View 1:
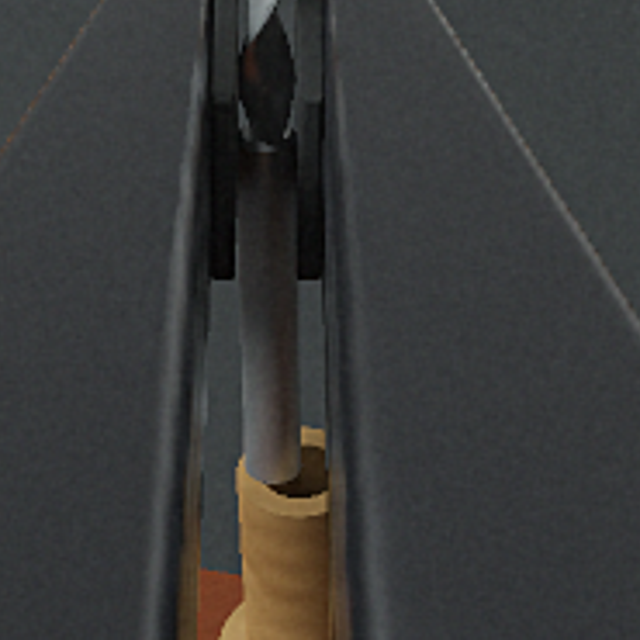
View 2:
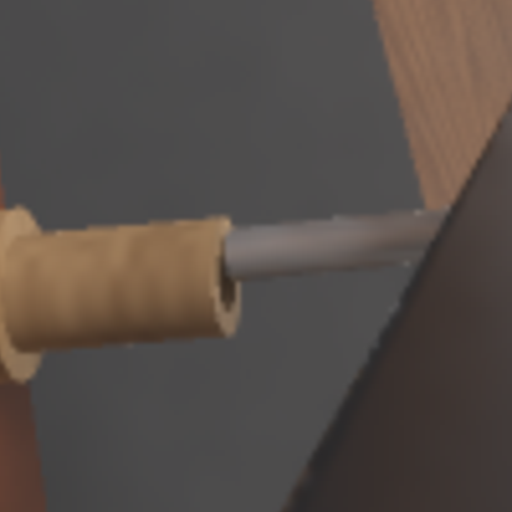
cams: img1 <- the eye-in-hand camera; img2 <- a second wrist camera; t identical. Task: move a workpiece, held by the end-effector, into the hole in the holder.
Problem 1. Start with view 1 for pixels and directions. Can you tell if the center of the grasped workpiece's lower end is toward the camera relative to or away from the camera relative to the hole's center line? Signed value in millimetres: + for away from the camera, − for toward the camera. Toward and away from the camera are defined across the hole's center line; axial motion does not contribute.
0.0
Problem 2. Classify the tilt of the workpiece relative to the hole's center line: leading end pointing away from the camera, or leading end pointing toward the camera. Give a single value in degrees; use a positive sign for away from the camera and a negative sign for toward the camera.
-3
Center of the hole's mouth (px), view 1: (300, 471)
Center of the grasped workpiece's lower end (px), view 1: (273, 469)
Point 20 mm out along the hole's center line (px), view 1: (290, 227)
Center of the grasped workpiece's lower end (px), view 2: (225, 255)
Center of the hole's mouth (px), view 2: (227, 276)
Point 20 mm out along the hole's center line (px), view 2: (492, 254)
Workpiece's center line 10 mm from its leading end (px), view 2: (359, 242)
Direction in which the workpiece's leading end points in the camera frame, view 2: [-1.00, 0.09, -0.02]
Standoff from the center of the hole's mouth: 0.2 mm
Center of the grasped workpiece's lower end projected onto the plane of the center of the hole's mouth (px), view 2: (222, 255)
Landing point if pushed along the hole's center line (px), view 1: (273, 472)
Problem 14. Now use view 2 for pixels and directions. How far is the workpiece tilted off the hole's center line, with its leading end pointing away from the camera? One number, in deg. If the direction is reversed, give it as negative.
-3
